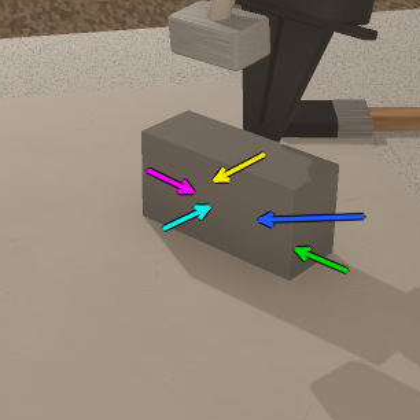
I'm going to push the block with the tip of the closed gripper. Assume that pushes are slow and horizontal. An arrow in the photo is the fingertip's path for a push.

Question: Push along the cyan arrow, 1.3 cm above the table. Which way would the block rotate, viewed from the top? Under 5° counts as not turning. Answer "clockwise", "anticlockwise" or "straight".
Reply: clockwise
